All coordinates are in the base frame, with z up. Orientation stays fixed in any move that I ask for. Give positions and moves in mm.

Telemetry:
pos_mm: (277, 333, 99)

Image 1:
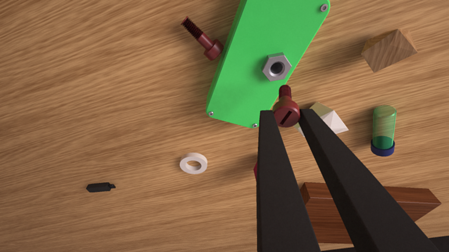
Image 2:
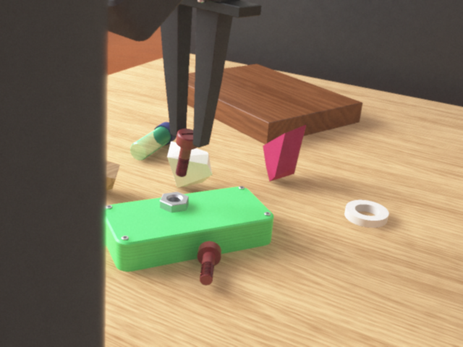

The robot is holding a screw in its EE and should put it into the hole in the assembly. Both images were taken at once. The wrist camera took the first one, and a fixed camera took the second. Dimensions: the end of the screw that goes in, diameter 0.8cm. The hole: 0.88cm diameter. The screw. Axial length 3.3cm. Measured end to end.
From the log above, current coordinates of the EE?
(277, 333, 99)
